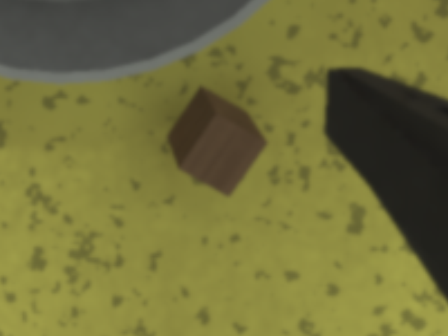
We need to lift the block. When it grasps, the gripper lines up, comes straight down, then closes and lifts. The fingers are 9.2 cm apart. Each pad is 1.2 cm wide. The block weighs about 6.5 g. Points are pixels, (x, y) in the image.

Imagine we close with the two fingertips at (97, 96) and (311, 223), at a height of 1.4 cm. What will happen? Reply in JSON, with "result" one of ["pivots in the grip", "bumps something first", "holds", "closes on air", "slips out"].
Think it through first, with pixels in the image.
Way in: clear.
The fingers overlap it by 0.7 cm from their tips.
Width at the pads: 2.0 cm
Once gripped, the pads press on it head-on.
Weight: about 6.5 g
Center of mass: (214, 139), 0.8 cm horizontally from the middle of where it's gripped
The pads can hold that.
Answer: {"result": "holds"}
